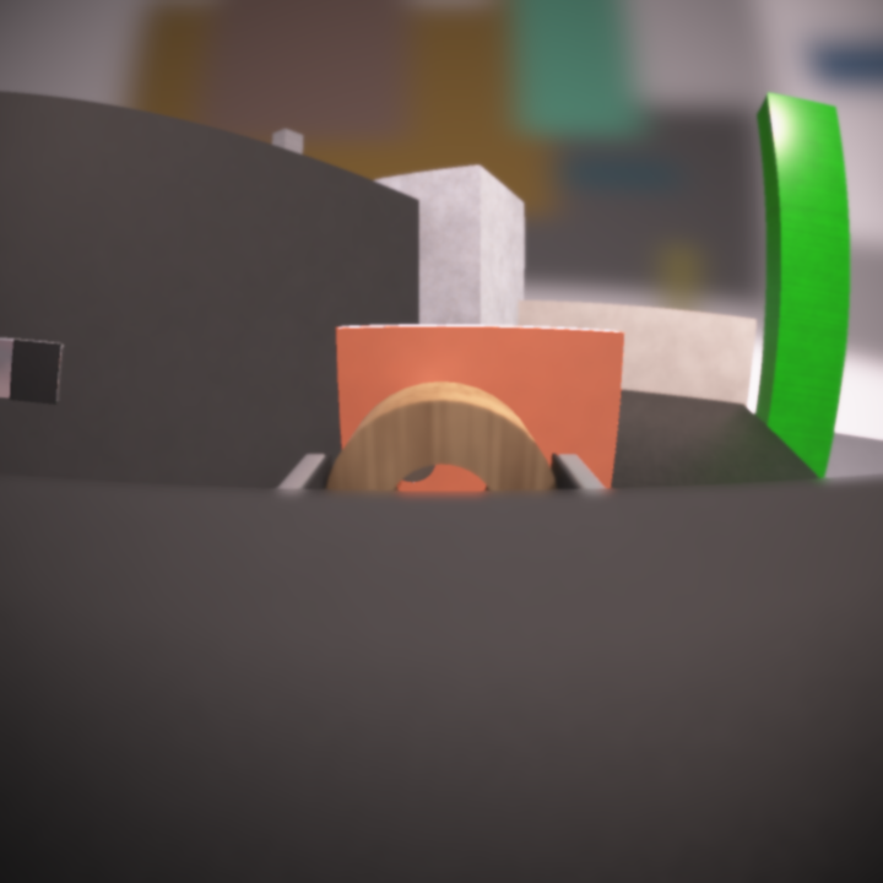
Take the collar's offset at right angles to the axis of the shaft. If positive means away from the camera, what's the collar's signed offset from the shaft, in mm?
-0.6 mm
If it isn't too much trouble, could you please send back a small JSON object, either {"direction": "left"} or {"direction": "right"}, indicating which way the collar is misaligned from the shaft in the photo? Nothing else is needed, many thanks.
{"direction": "right"}
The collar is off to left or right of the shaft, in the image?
Right
